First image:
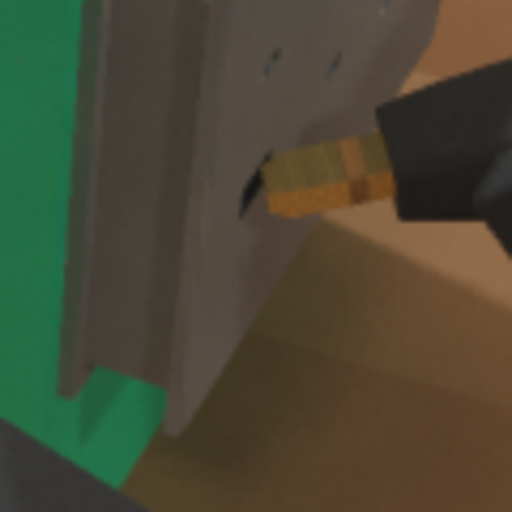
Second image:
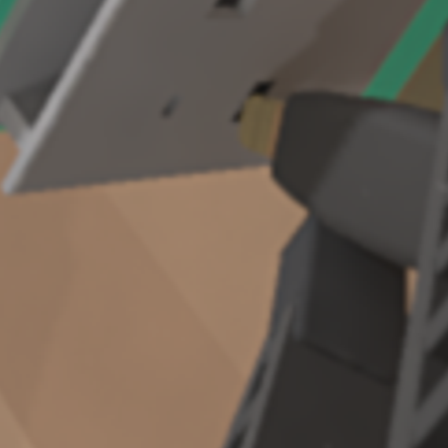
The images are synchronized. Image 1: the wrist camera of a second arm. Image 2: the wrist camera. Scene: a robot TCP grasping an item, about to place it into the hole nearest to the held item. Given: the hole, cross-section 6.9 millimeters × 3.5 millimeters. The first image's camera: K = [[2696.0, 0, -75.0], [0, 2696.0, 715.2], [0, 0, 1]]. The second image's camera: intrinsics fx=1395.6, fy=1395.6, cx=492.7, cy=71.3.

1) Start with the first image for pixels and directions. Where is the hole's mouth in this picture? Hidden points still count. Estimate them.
(255, 183)

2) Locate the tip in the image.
(264, 189)

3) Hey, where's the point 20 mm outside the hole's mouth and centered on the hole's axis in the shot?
(465, 251)

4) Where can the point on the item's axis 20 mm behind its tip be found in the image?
(488, 143)

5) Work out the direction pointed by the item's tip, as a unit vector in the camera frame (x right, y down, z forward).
[-0.98, 0.18, 0.12]

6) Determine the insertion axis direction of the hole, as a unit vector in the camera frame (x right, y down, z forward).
[-0.89, -0.36, 0.28]

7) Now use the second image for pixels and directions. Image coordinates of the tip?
(247, 118)

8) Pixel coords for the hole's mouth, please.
(253, 101)

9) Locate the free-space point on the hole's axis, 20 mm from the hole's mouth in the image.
(347, 216)

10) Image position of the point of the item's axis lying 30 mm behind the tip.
(401, 179)

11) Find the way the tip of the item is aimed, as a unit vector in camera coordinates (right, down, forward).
[-0.67, -0.19, 0.71]

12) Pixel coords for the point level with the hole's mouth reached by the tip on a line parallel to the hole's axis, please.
(241, 110)

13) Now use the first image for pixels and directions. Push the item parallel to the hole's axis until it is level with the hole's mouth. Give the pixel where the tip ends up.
(250, 184)

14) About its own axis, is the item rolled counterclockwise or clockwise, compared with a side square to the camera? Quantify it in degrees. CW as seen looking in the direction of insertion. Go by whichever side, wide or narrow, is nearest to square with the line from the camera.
Can't tell exactly from this view: probably between 16 degrees counterclockwise and 44 degrees counterclockwise. A closer look or another angle would help.

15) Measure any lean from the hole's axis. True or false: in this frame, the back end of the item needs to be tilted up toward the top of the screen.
False

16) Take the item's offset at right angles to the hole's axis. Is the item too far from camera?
No

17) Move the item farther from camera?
Yes

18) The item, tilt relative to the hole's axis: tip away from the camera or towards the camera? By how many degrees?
Towards, 16 degrees

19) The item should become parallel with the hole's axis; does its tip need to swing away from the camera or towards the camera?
Away

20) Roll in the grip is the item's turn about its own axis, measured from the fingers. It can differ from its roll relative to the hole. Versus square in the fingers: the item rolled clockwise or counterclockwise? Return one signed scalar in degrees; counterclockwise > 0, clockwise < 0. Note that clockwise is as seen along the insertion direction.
4

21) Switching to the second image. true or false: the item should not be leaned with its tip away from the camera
true

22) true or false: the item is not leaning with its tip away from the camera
false
